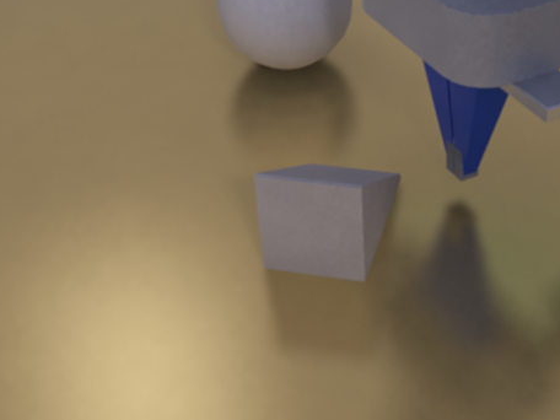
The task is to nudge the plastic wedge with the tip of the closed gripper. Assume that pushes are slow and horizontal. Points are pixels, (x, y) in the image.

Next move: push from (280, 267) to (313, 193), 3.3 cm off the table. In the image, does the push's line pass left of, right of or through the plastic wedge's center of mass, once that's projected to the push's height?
Through it

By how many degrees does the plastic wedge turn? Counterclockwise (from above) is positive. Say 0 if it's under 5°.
0
